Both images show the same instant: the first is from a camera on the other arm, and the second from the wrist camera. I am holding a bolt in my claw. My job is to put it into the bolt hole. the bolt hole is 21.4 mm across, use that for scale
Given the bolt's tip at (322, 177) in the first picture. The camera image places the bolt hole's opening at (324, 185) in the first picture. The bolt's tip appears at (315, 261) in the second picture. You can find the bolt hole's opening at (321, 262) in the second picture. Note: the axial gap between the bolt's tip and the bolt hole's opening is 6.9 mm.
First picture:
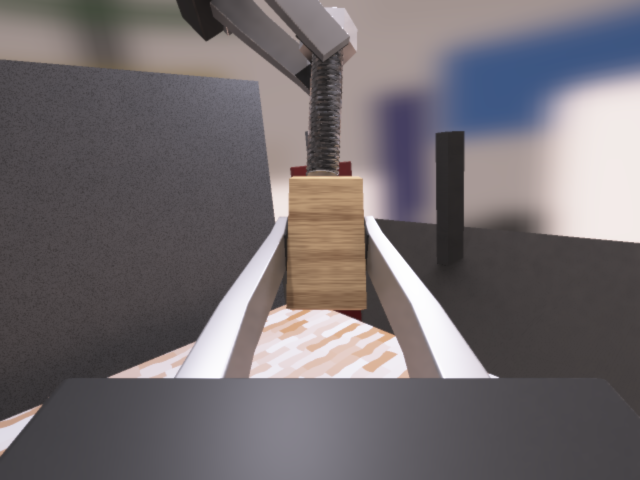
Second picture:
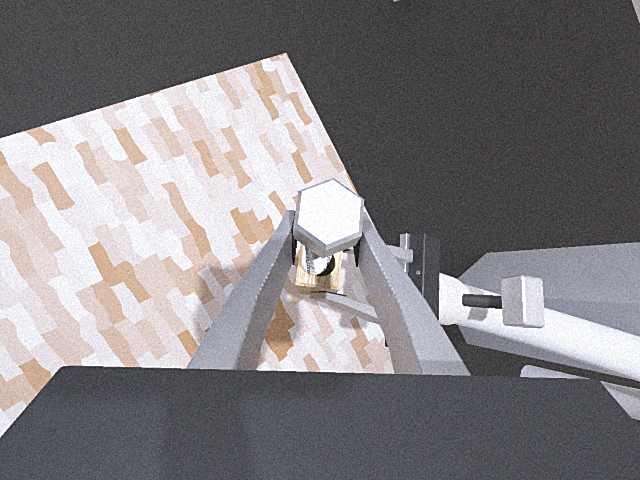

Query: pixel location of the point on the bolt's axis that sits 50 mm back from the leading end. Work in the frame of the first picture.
(325, 98)
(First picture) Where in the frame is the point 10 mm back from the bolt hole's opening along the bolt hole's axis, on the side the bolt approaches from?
(324, 169)
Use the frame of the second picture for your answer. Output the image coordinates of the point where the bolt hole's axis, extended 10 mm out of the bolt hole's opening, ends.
(321, 259)
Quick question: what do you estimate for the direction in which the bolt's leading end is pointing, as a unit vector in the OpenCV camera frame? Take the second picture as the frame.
[-0.08, 0.29, 0.95]
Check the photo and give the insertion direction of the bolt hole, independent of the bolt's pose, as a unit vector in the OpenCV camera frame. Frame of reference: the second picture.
[-0.01, 0.25, 0.97]
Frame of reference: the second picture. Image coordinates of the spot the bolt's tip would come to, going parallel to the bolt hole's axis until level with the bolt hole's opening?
(315, 263)
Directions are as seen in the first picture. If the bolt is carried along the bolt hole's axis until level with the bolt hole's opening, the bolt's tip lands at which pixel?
(322, 188)
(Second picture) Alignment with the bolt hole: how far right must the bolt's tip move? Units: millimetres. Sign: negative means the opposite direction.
5
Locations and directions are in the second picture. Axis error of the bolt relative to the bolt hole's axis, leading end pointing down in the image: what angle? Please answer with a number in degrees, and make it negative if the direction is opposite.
2
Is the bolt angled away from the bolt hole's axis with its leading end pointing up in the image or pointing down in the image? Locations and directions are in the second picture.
Down
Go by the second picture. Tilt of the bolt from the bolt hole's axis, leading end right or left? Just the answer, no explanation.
Left
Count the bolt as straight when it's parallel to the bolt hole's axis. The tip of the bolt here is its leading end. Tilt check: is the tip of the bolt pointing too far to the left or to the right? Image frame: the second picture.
left
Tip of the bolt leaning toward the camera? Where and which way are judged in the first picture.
No
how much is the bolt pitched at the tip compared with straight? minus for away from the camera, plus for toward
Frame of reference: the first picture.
-4°
